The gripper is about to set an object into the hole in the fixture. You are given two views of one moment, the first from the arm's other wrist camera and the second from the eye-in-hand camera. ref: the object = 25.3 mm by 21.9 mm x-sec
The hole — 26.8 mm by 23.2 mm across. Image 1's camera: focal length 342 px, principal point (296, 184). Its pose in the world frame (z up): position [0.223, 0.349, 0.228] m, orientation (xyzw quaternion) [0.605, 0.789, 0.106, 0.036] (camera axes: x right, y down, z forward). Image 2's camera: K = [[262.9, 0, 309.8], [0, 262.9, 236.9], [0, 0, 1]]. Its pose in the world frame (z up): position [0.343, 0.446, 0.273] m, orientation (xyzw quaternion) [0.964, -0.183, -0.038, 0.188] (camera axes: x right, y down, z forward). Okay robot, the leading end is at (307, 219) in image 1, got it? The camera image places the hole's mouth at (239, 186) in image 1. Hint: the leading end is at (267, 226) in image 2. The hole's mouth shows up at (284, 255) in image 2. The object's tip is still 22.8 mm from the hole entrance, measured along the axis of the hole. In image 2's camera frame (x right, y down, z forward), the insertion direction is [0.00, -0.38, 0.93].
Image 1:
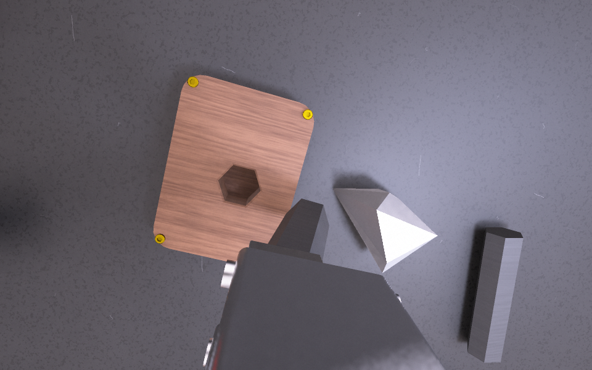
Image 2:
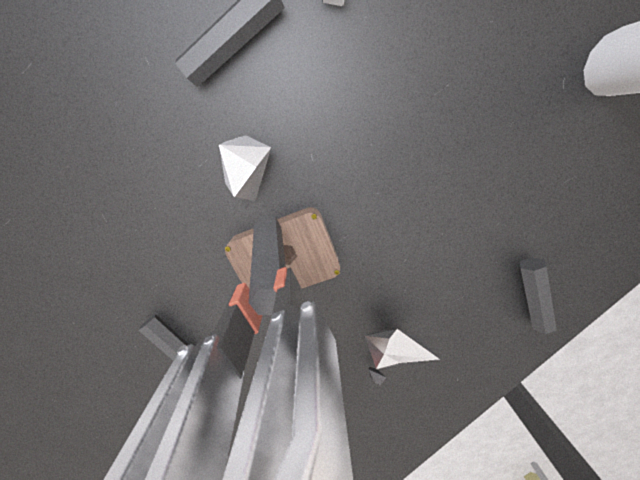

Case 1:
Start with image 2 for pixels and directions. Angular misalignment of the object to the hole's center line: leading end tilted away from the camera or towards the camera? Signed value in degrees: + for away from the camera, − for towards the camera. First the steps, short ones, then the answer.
If it were straight, the object would be seen about 22° from end-on
It's seen about 29° from end-on
Its tail end leans 29 - 22 = 7° away from the camera, so its leading end points towards the camera
So: -7

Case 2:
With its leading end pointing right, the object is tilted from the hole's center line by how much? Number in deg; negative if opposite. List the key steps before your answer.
Leading end at (267, 226)
50 mm back along its center line: (268, 258)
If it were straight, that would be at (257, 248)
The difference has a component of 13.1 px right
At about 1.33 px/mm, that's 13.1 / 1.33 = 9.8 mm
Its tail end leans asin(9.8 / 50) = 11° that way, so its leading end points left
So: -11

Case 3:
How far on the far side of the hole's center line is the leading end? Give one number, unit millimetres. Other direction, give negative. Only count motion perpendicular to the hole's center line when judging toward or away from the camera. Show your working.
Image 2: leading end at (267, 226), hole at (284, 255)
Image 1: leading end at (307, 219), hole at (239, 186)
Let g be the gap along the axis, d the offset away from image 2's camera, and s the offset to the right in image 2
s ≈ -24.4 mm
In image 2 it looks -22.9 mm out along the axis: 0.45 g + 0.89 d + 0.09 s = -22.9
In image 1 it looks 2.7 mm out along the axis: 0.23 g - 0.51 d + 0.83 s = 2.7
Solving: g = 22.7 mm, d = -34.8 mm
So: -34.8
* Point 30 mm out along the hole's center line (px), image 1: (234, 198)
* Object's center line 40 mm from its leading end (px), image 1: (296, 247)
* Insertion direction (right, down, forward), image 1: [-0.07, -0.21, 0.98]
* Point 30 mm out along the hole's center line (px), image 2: (281, 268)
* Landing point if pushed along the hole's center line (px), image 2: (271, 218)
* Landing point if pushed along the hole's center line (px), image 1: (303, 208)

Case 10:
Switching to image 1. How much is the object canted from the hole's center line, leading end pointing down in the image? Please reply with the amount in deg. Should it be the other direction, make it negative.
-1
